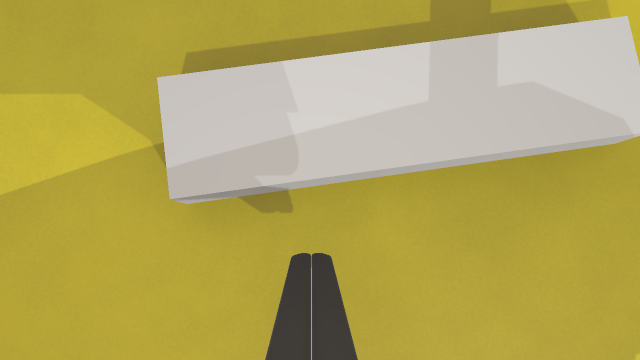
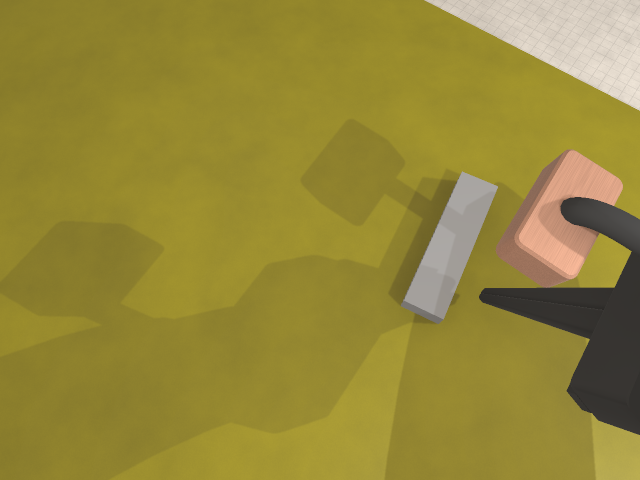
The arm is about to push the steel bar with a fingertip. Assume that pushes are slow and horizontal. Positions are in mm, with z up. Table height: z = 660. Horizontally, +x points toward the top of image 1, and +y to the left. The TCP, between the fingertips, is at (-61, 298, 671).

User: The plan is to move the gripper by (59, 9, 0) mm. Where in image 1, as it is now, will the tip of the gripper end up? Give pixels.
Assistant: (280, 42)

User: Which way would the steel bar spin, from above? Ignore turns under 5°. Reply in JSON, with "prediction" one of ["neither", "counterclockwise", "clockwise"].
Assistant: {"prediction": "clockwise"}

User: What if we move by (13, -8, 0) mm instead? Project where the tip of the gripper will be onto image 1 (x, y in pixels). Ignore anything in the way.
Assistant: (342, 212)

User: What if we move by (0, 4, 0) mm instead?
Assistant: (296, 261)
